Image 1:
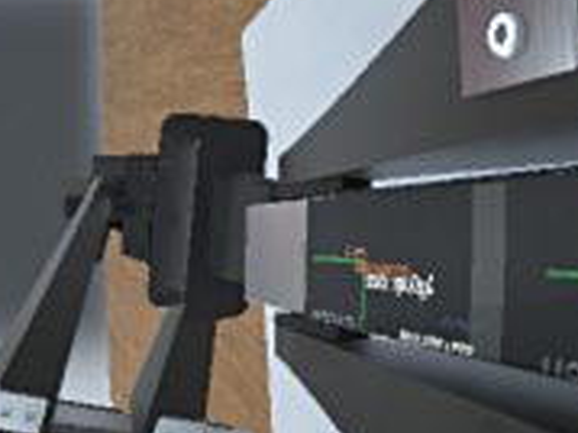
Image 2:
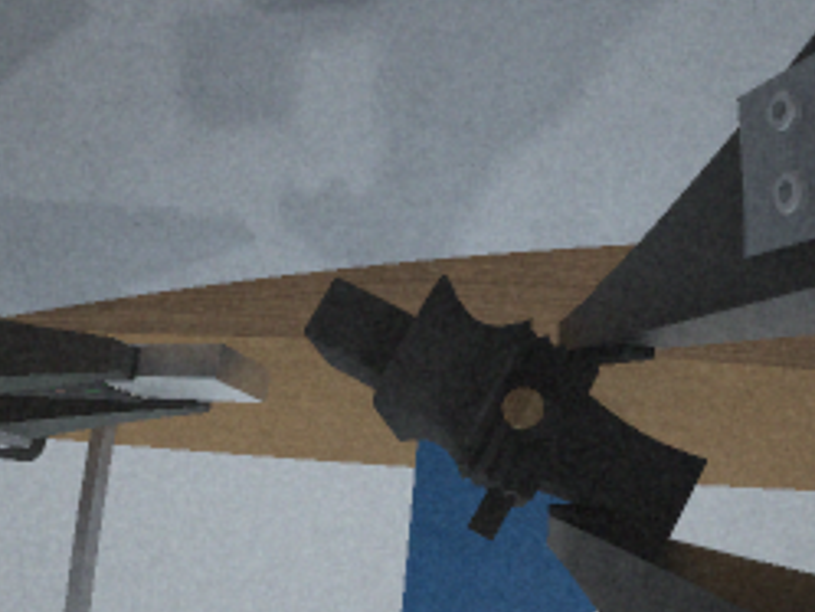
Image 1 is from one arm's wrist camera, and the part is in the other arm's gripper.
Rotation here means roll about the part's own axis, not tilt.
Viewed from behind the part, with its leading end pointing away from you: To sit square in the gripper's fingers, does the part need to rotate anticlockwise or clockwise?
anticlockwise
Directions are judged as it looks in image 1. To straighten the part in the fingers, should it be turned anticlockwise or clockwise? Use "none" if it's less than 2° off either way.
clockwise
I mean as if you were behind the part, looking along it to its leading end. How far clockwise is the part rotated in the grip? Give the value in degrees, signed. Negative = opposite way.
10.6
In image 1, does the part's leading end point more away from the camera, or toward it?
toward
